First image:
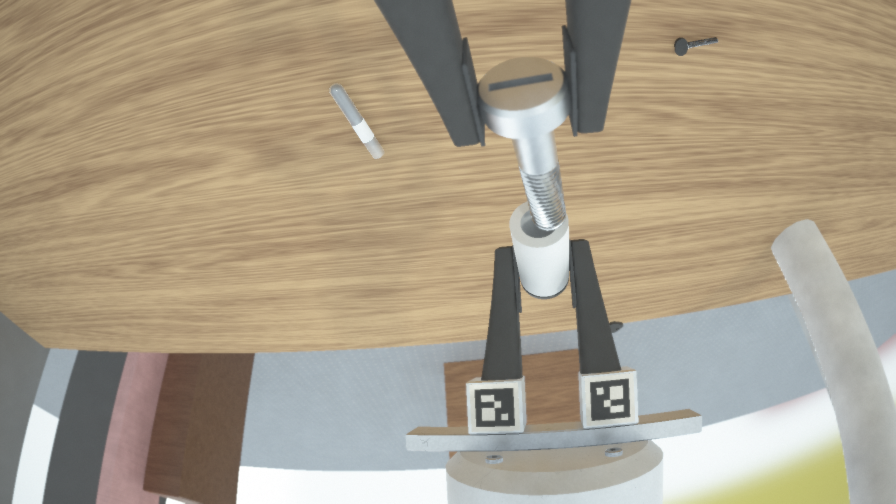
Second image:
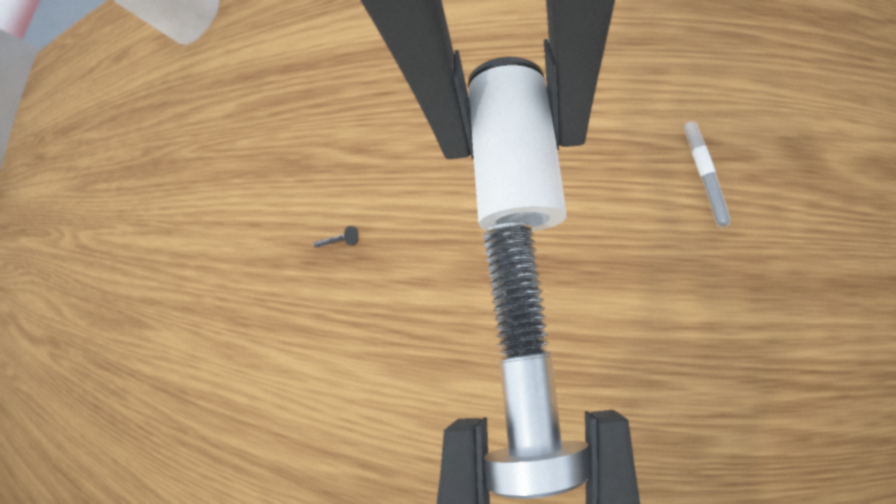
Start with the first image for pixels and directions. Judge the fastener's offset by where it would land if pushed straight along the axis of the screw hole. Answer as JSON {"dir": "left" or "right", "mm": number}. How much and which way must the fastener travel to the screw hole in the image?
{"dir": "left", "mm": 3}
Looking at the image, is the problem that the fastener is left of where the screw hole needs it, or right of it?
It's right of it.
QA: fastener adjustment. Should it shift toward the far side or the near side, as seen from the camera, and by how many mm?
Near side, 1 mm
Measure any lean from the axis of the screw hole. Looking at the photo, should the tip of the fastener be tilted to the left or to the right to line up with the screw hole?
To the left.
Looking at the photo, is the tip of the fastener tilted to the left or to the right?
To the right.
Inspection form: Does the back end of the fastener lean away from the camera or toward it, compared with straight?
The back end leans 2° toward the camera.
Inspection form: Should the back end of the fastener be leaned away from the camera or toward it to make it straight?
The back end should be leaned 2° away from the camera.
